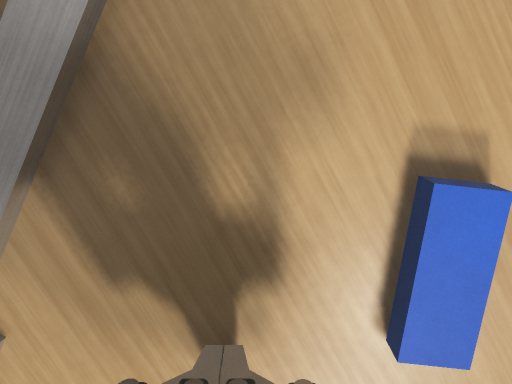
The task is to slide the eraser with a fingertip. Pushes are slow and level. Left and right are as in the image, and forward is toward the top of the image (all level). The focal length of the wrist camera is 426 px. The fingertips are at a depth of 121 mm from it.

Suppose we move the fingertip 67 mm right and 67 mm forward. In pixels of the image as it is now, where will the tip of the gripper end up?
[490, 126]

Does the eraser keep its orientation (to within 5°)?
No.

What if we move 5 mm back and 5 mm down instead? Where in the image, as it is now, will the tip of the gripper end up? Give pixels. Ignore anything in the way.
[225, 368]
